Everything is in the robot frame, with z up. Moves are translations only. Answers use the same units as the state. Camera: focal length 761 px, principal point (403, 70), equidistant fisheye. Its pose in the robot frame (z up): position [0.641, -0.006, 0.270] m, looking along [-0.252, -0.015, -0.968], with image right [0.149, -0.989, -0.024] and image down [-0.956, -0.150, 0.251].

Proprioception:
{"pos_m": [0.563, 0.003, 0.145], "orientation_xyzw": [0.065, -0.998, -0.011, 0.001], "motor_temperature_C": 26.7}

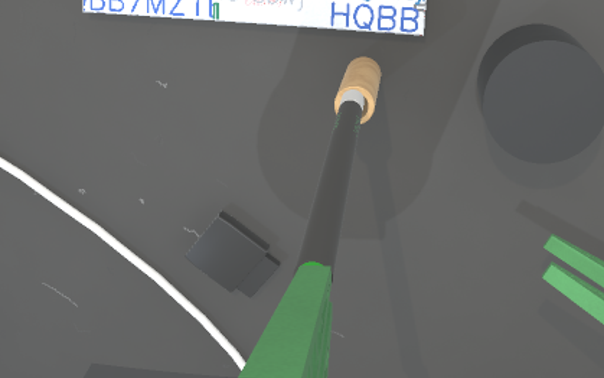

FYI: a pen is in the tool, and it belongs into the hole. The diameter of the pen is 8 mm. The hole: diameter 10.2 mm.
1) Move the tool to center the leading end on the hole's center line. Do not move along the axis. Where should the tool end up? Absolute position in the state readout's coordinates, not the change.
[0.560, 0.002, 0.145]
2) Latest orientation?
[0.065, -0.998, -0.011, 0.001]
